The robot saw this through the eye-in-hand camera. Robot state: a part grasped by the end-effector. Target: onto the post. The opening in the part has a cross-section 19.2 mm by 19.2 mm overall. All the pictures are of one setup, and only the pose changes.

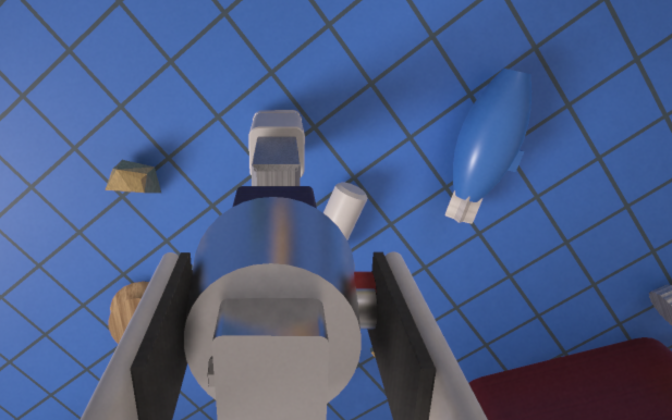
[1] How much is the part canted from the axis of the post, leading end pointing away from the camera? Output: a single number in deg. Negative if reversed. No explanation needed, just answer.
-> 0
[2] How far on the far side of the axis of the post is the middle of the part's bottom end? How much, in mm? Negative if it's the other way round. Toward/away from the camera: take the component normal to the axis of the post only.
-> 0.0

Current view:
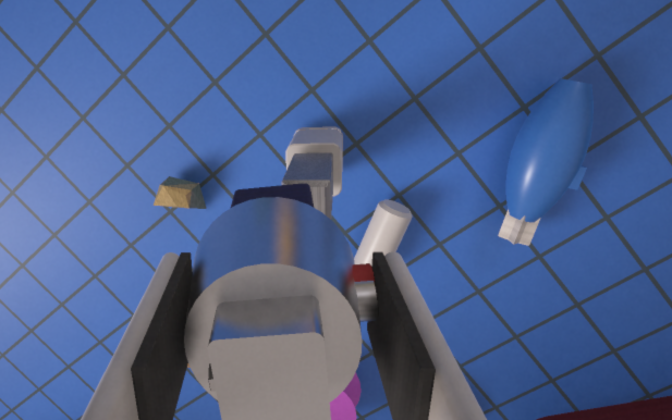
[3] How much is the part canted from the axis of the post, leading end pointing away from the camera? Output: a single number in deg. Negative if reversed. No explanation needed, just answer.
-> 0
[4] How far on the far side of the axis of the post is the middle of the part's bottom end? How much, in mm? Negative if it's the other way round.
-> -2.3

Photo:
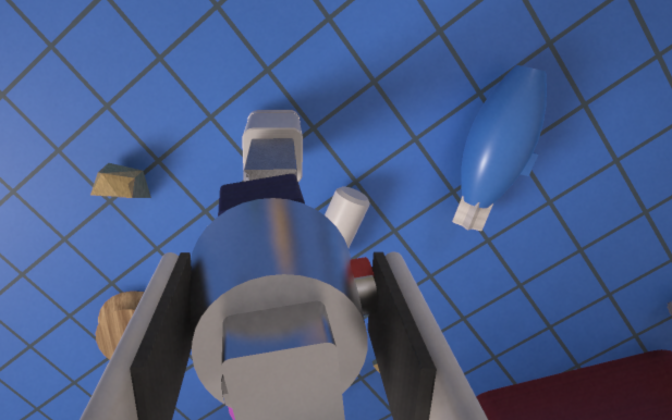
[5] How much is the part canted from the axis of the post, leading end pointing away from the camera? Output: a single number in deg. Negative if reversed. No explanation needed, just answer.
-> -4
